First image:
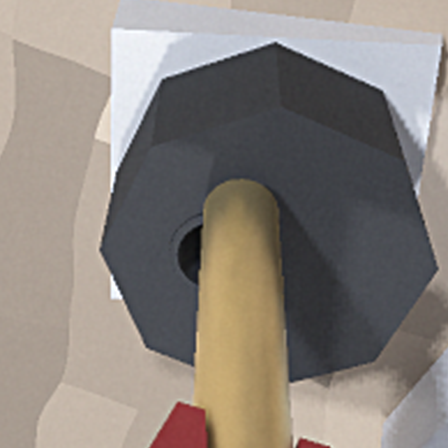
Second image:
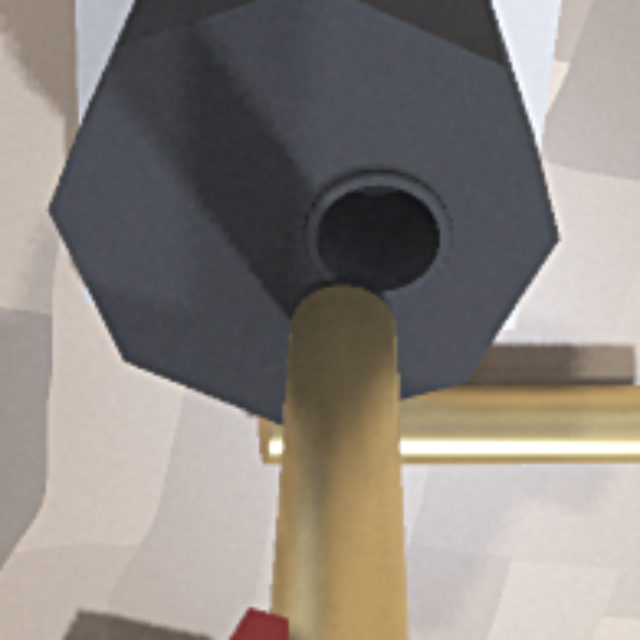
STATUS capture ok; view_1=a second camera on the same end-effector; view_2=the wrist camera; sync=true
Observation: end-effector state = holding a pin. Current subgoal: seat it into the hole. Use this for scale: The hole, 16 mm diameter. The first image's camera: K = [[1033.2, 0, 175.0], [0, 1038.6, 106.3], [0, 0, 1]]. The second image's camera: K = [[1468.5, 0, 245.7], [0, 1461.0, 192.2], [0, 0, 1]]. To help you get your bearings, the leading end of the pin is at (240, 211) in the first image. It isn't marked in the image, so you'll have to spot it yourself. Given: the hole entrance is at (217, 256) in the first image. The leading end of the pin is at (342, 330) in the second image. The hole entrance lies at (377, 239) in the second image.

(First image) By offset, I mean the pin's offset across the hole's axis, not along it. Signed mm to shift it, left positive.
4 mm
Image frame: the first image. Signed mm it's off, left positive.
-4 mm
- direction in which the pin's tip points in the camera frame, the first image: [0.05, -0.44, 0.90]
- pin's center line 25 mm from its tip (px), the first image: (241, 291)
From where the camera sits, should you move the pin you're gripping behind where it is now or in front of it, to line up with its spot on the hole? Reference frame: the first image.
Behind
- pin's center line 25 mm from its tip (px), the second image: (341, 448)
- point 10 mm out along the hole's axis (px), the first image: (216, 287)
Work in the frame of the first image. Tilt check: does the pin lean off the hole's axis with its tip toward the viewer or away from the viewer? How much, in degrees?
0°
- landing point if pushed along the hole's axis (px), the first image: (240, 203)
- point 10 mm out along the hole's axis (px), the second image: (378, 279)
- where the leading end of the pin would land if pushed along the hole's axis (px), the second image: (343, 318)
